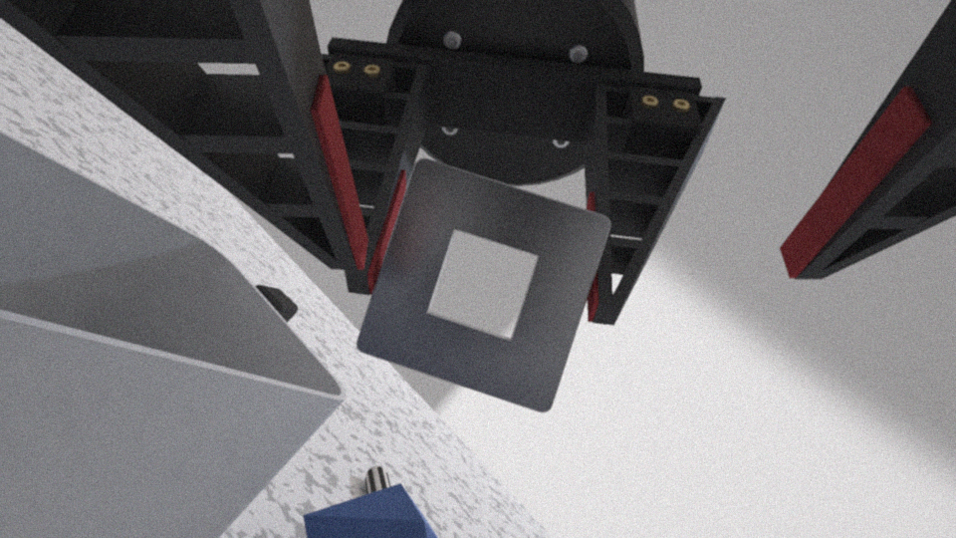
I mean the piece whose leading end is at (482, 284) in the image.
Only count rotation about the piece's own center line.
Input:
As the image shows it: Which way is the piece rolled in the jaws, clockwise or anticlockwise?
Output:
Clockwise

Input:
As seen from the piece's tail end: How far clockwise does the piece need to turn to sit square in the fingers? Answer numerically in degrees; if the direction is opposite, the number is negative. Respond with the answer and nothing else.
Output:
11

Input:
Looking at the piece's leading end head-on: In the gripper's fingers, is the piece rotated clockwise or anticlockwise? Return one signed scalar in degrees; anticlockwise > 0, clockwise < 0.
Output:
-11

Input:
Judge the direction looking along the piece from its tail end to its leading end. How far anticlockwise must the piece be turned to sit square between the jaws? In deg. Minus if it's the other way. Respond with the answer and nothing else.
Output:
-11

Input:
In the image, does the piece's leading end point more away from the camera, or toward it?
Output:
Toward
